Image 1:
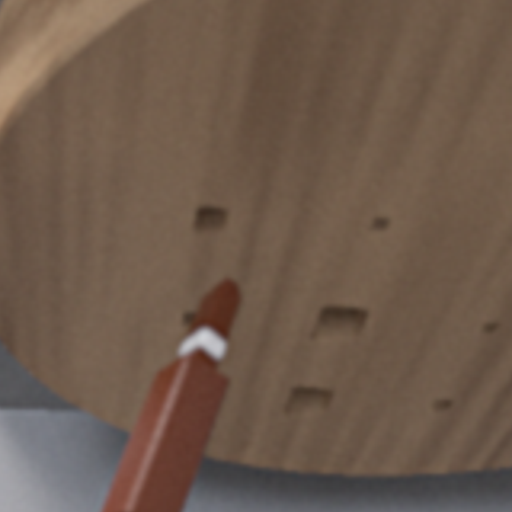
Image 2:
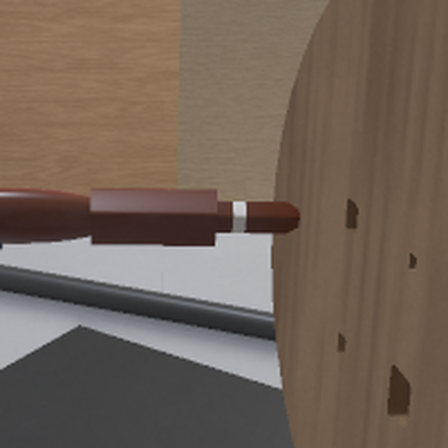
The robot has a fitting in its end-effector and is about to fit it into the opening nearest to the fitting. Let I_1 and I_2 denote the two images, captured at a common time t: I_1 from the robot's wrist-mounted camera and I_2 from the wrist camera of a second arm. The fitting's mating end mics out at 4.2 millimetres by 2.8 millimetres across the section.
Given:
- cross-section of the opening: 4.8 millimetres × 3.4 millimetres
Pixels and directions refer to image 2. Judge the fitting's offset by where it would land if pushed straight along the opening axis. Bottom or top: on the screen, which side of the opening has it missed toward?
top

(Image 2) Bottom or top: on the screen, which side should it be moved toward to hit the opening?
bottom

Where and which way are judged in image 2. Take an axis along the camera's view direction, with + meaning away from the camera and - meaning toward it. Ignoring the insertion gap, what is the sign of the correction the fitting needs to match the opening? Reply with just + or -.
+

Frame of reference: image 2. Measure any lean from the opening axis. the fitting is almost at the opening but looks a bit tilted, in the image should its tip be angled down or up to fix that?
its tip should be angled up.

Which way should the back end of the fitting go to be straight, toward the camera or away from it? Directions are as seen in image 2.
Toward the camera, by 17°.
